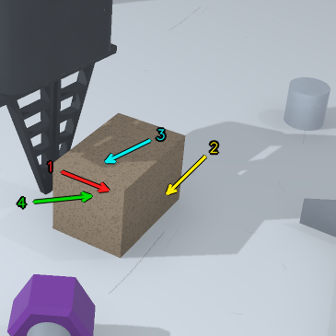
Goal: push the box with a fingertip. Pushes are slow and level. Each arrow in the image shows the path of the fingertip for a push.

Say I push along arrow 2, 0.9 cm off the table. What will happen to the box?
It slides, and turns clockwise by about 20° (seen from above).
